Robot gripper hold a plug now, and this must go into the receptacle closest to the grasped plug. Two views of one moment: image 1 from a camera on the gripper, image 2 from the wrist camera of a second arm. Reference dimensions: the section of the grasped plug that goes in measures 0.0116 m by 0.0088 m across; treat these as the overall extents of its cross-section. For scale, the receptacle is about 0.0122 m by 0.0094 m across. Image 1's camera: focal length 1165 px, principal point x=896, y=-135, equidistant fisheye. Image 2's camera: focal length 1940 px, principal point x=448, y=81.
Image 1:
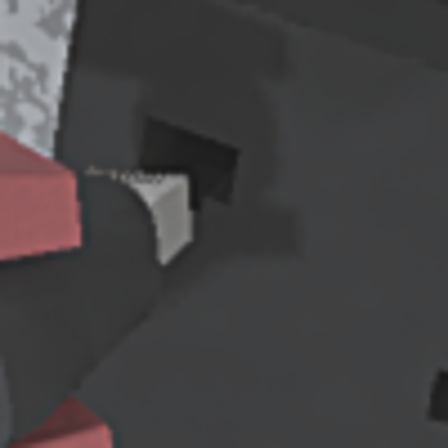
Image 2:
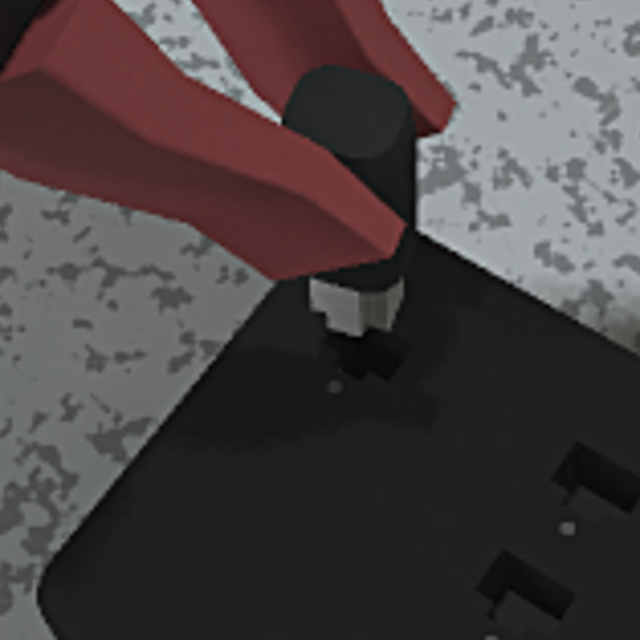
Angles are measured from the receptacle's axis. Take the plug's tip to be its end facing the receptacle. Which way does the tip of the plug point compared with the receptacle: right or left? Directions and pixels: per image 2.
Left
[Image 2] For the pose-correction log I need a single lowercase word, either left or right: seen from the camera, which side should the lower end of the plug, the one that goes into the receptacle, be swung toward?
right
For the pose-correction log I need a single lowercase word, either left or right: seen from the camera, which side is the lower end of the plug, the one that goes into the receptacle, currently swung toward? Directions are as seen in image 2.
left
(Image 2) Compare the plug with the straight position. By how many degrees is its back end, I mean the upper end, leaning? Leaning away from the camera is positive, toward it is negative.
+2°
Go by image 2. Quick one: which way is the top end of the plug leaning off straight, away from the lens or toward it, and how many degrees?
Away from the lens, 2°
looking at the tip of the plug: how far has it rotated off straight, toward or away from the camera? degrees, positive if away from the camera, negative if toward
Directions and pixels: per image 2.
-2°
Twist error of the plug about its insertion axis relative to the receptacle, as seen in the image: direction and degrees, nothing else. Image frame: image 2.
counterclockwise 15°
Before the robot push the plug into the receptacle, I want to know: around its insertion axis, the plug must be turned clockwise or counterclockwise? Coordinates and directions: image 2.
Clockwise
